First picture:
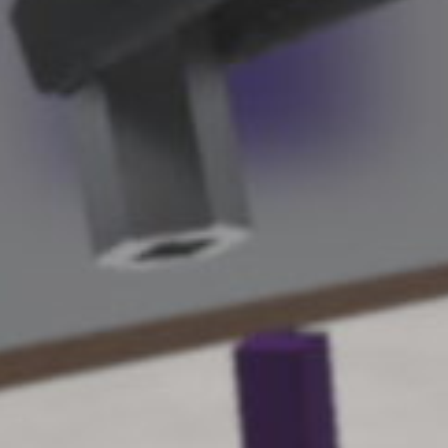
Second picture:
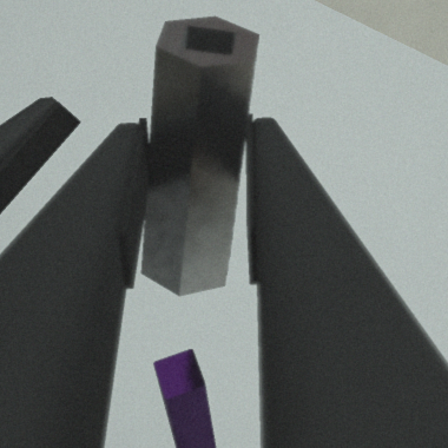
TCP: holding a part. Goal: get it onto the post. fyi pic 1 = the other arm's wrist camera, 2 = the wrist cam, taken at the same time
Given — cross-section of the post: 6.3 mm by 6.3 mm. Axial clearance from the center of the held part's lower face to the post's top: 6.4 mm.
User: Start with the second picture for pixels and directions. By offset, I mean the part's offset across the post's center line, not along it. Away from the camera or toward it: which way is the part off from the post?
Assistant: away
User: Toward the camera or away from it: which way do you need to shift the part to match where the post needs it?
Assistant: Toward
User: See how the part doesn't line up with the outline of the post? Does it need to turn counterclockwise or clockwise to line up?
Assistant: counterclockwise
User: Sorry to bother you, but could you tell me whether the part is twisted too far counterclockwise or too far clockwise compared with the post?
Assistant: Clockwise
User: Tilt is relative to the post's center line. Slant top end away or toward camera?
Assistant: toward
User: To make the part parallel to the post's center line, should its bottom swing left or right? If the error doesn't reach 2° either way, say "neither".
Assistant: right
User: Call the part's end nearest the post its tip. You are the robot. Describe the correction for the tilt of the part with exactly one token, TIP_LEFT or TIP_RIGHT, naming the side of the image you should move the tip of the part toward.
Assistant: TIP_RIGHT
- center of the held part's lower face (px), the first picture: (174, 250)
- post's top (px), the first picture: (280, 339)
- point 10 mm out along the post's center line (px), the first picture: (269, 220)
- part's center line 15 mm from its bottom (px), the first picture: (144, 92)
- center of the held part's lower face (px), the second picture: (186, 265)
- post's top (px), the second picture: (179, 373)
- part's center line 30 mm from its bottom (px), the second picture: (203, 96)
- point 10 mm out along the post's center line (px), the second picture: (172, 343)
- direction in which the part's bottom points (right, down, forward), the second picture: [-0.10, 0.83, 0.55]
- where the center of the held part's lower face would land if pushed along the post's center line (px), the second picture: (189, 286)
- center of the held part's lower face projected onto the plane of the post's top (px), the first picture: (182, 319)
